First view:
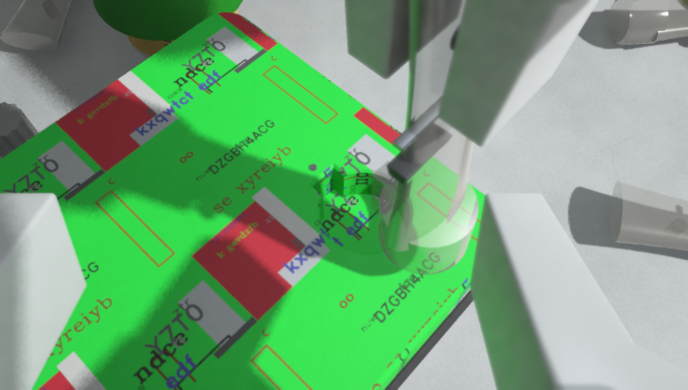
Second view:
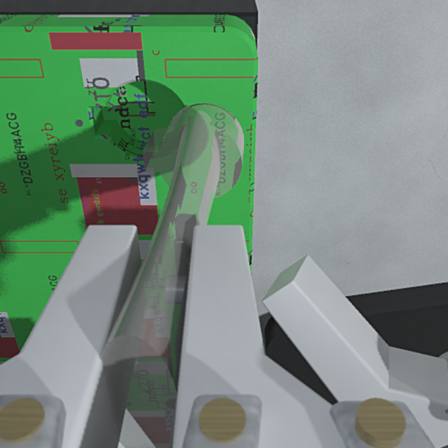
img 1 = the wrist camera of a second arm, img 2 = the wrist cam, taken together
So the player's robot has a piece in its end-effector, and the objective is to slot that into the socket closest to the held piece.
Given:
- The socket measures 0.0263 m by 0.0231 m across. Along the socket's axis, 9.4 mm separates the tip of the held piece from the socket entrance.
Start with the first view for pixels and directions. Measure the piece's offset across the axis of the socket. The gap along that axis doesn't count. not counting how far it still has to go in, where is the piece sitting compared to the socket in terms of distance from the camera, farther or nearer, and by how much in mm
nearer, 9.0 mm
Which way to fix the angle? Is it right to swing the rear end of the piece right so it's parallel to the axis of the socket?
yes
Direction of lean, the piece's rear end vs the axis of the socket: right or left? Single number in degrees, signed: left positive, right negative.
3.1
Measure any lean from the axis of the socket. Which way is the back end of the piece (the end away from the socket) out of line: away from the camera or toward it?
Away from the camera
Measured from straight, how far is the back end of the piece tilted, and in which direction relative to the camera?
2.0°, away from the camera
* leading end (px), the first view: [422, 237]
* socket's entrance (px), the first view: [365, 210]
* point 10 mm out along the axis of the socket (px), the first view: [367, 190]
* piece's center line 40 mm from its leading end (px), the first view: [442, 128]
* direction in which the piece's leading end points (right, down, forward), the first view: [0.03, 0.53, 0.85]
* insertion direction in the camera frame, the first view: [-0.01, 0.49, 0.87]
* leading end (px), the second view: [206, 137]
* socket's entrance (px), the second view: [145, 122]
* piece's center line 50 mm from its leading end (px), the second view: [177, 249]
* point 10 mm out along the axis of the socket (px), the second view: [140, 137]
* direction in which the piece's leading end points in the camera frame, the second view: [0.06, -0.55, 0.83]
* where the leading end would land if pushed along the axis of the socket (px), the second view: [207, 123]
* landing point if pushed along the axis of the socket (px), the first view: [417, 254]
